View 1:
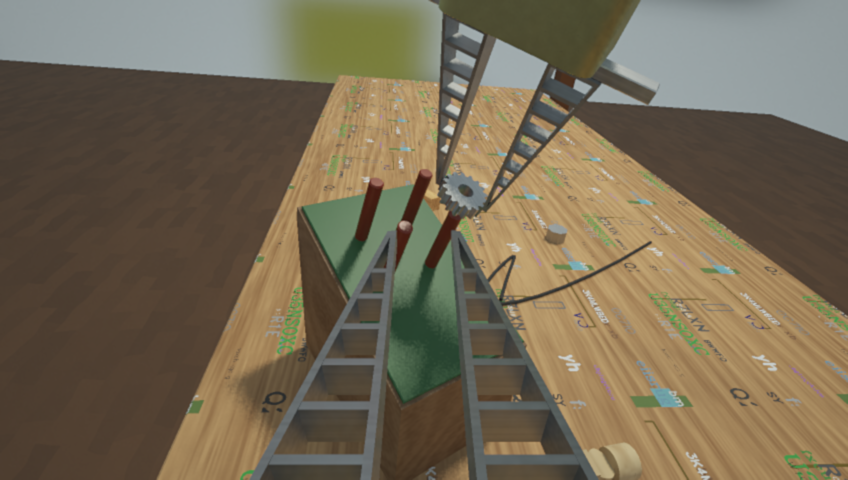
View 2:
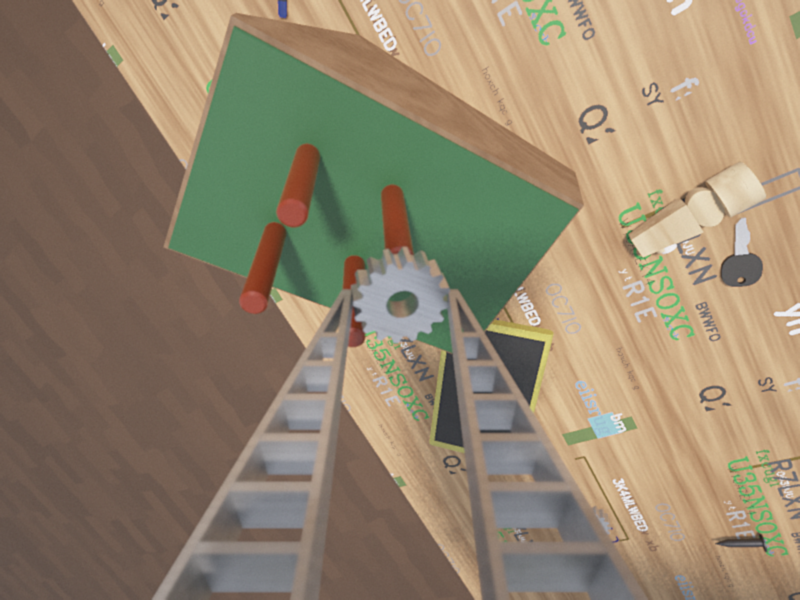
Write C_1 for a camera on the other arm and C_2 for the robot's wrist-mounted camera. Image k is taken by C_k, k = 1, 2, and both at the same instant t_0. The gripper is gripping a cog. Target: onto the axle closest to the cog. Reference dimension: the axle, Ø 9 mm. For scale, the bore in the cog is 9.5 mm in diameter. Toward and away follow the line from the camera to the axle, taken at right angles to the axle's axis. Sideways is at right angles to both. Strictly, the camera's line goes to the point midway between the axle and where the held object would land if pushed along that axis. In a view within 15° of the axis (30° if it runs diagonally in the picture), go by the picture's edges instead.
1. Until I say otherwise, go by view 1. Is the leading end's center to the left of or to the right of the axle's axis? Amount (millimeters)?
Left, 2 mm

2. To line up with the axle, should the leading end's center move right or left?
Right

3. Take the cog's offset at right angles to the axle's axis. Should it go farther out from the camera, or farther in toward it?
Farther out from the camera, 2 mm.
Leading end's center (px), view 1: (459, 200)
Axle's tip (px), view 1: (456, 213)
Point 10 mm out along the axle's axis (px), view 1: (462, 201)
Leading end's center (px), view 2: (397, 288)
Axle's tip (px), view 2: (400, 260)
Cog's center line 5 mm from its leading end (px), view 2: (400, 298)
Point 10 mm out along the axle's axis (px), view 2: (402, 278)
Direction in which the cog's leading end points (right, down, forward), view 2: [-0.17, -0.56, 0.81]
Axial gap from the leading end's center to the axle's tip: 12 mm
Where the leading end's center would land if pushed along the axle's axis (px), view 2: (395, 267)
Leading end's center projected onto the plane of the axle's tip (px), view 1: (452, 214)

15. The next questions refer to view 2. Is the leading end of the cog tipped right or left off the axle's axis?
Left

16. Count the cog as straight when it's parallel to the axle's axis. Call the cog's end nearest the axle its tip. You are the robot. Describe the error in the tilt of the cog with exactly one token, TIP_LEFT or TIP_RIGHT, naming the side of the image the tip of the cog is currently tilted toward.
TIP_LEFT
